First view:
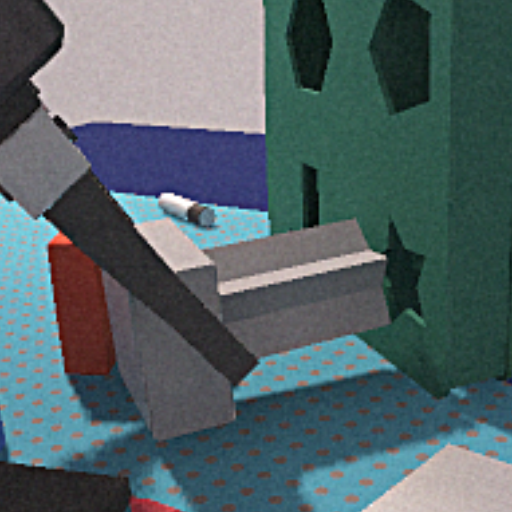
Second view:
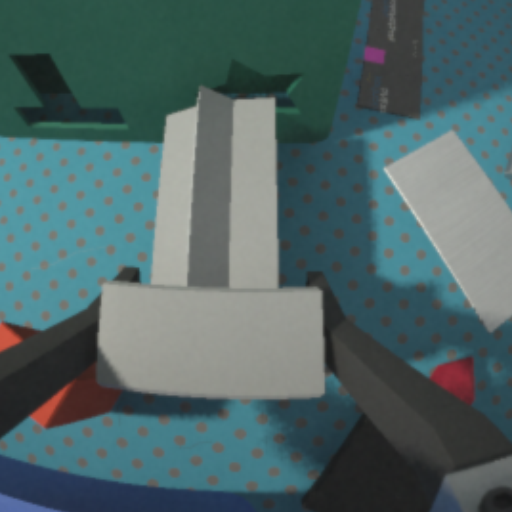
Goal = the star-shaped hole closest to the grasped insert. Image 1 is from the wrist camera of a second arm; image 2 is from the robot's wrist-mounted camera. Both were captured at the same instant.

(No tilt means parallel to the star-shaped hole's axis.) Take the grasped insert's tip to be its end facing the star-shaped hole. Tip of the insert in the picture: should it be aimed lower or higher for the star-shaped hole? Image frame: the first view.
lower
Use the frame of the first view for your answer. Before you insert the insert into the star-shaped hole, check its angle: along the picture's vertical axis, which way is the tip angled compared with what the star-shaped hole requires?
Up
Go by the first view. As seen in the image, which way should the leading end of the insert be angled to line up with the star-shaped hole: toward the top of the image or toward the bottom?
bottom
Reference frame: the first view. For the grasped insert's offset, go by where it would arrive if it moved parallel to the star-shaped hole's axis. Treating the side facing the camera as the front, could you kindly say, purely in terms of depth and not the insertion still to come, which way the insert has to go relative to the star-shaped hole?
Toward the front
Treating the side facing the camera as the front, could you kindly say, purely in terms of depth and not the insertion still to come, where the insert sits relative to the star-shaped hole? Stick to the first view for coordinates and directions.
Behind it
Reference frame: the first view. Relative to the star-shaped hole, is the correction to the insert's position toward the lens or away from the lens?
Toward the lens
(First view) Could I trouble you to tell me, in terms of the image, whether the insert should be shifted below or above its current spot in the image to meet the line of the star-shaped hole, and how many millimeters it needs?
Below, 2 mm
